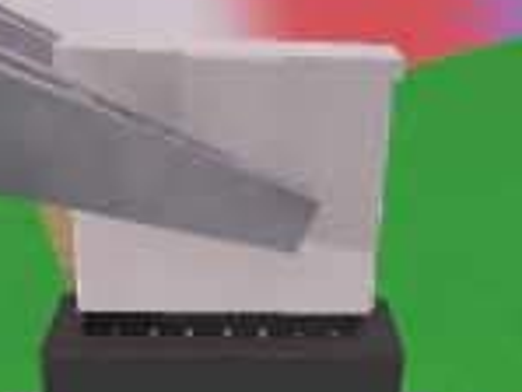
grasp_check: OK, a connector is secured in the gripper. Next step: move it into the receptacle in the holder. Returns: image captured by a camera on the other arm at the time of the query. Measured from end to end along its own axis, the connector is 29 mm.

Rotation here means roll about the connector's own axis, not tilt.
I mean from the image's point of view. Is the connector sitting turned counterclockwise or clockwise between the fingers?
clockwise

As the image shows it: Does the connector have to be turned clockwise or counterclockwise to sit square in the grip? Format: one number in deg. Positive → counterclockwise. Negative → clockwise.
11

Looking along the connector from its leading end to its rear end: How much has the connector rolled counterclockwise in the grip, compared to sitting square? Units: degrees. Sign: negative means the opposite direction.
11
